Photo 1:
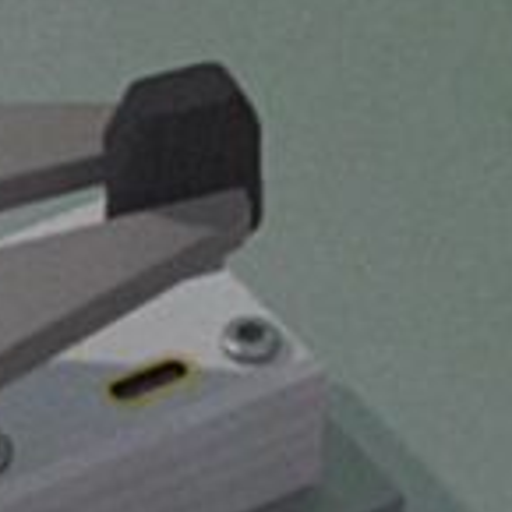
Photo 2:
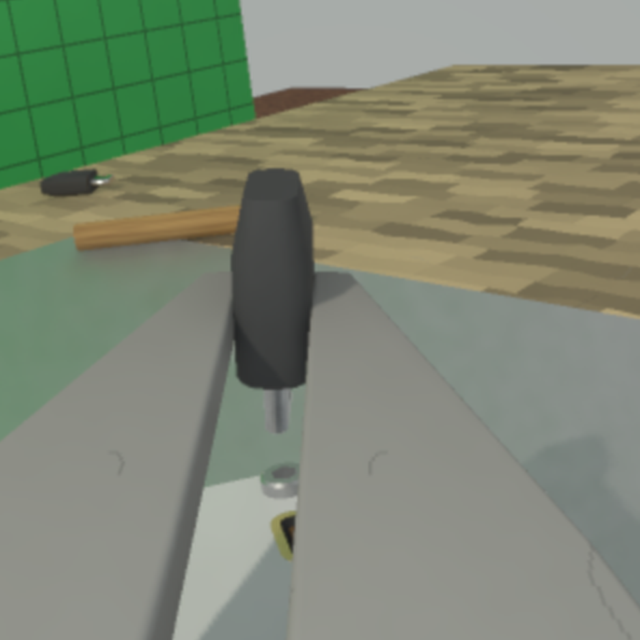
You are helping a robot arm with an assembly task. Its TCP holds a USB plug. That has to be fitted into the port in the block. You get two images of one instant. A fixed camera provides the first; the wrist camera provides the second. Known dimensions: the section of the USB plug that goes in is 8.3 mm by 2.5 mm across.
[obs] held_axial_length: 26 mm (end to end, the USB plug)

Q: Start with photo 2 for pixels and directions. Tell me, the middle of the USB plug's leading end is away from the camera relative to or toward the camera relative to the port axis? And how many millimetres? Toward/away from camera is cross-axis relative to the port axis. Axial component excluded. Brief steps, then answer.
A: Photo 2: bottom at (278, 415), port at (298, 535)
Photo 1: bottom at (186, 272), port at (148, 379)
Let g be the gap along the axis, d the offset away from photo 2's camera, and s the offset to the right in photo 2
s ≈ -0.3 mm
In photo 2 it looks 12.8 mm out along the axis: 0.86 g + 0.51 d = 12.8
In photo 1 it looks 3.1 mm across the axis (right is positive): 0.89 d + 0.45 s = 3.1
Solving: g = 12.7 mm, d = 3.6 mm
=> 3.6 mm away
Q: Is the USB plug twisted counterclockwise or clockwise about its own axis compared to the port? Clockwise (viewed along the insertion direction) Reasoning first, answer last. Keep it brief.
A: Across its bottom, its midline runs from (267, 415) to (290, 415)
Matched to the port, that would run from (267, 416) to (290, 413)
So it's rolled about 15° clockwise
=> Clockwise
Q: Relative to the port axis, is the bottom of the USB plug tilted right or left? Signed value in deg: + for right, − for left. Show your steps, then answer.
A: Bottom at (278, 415)
20 mm back along its center line: (273, 242)
If it were straight, that would be at (254, 237)
The difference has a component of 18.4 px right
At about 9.9 px/mm, that's 18.4 / 9.9 = 1.9 mm
Its upper end leans asin(1.9 / 20) = 5° that way, so its bottom points left
=> -5
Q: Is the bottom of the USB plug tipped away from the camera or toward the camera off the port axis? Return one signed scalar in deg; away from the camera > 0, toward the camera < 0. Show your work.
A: Bottom at (278, 415)
20 mm back along its center line: (273, 242)
If it were straight, that would be at (254, 237)
The difference has a component of 5.6 px toward the camera
At about 2.61 px/mm, that's 5.6 / 2.61 = 2.1 mm
Its upper end leans asin(2.1 / 20) = 6° that way, so its bottom points away from the camera
=> 6
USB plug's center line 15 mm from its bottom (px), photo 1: (183, 168)
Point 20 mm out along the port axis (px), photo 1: (156, 227)
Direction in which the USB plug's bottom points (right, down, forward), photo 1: [0.03, 0.66, 0.75]
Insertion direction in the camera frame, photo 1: [-0.03, 0.75, 0.66]
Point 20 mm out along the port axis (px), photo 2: (274, 364)
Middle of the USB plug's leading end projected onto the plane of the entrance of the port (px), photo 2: (293, 518)
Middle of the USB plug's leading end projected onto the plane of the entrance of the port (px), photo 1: (180, 368)
